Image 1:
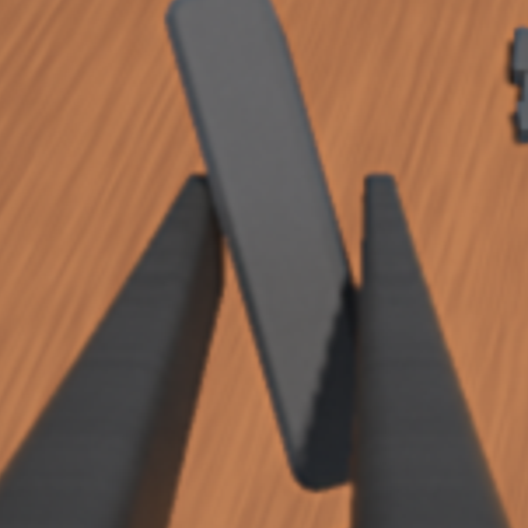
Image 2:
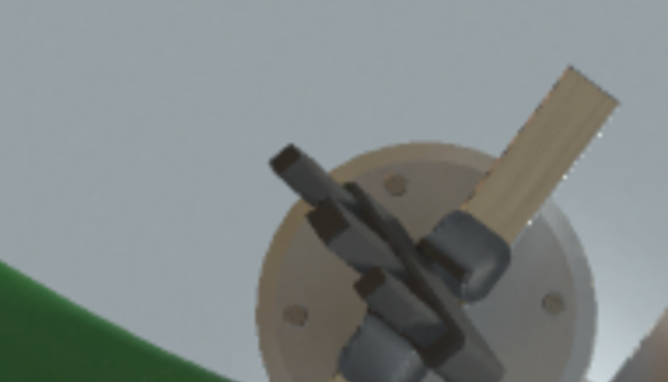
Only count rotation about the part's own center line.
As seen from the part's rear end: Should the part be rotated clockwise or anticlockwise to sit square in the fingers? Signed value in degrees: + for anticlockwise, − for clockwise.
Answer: -16
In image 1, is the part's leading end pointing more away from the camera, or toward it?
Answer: away
